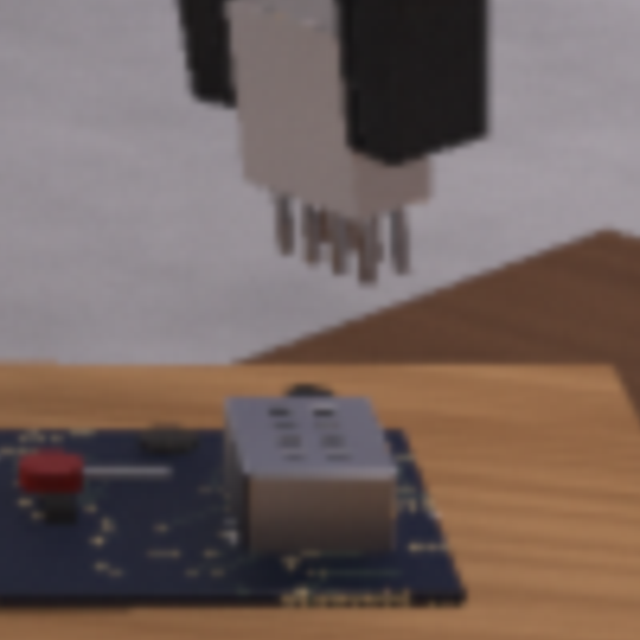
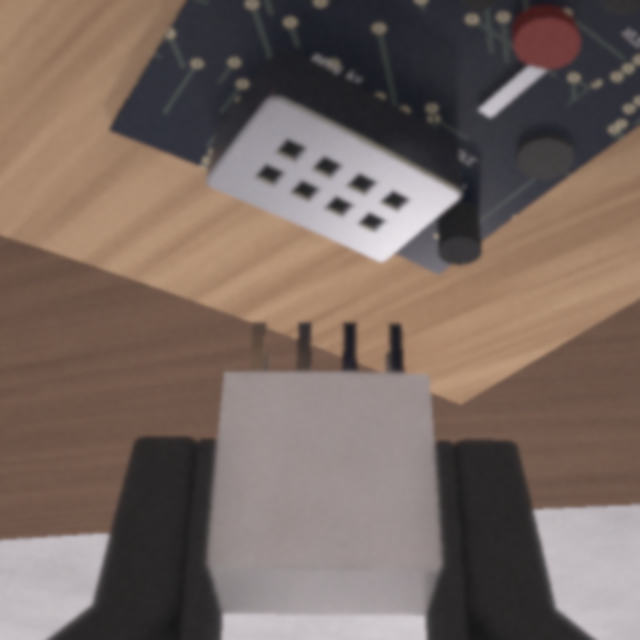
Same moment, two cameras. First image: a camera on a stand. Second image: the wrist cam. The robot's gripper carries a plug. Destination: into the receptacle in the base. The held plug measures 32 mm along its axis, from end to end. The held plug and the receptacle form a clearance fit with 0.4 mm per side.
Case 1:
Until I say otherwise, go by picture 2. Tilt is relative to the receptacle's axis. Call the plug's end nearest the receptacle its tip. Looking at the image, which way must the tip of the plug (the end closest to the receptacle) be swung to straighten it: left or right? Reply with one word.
right
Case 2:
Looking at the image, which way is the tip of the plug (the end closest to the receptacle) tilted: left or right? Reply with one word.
left
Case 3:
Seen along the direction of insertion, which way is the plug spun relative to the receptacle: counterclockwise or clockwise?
It's spun counterclockwise.
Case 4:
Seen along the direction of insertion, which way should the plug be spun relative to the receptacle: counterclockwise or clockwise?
It should be spun clockwise.
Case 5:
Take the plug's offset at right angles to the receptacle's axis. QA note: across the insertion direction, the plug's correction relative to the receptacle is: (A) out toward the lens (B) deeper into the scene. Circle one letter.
A
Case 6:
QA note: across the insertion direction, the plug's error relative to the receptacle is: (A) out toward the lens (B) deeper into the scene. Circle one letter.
B
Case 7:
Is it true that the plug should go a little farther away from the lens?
No
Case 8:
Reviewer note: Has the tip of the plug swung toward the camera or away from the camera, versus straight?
The tip has swung 7° away from the camera.
